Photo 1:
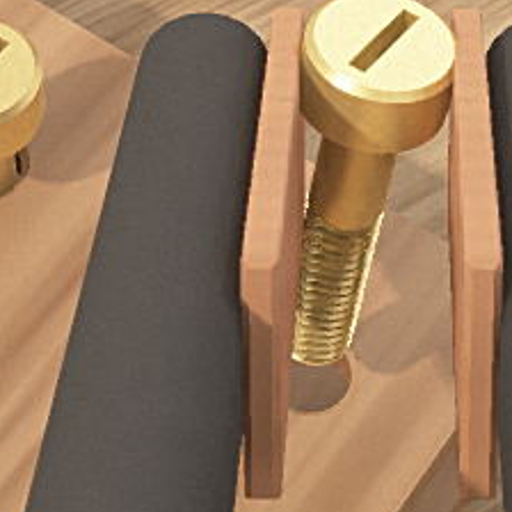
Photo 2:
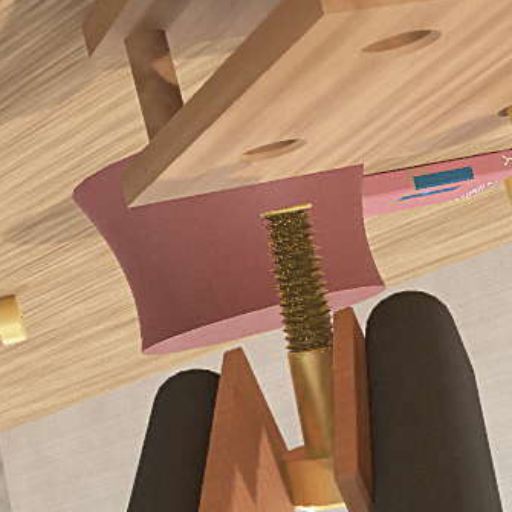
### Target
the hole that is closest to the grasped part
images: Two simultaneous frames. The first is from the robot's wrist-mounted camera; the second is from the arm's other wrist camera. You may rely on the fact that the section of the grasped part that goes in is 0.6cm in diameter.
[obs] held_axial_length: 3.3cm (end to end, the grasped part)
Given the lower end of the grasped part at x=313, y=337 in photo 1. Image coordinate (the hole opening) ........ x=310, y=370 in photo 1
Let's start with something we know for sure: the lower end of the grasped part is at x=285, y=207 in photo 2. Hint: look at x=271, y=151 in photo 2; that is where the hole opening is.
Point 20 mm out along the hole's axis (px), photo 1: x=323, y=236
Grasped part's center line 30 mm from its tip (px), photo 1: x=378, y=66
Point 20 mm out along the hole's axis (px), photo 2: x=317, y=324
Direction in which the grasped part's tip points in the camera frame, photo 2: [-0.19, -0.98, -0.01]
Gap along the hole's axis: 6.8 mm
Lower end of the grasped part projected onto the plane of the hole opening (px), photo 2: x=270, y=149
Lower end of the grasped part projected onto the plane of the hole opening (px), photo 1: x=309, y=380
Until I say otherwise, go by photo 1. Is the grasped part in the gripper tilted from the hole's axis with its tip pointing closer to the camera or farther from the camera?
Closer
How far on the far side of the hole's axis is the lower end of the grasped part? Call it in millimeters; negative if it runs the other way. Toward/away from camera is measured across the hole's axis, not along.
-1.0
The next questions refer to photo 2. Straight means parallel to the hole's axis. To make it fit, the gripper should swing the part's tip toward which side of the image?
Left
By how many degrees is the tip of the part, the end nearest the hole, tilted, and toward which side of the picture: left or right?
4° to the right
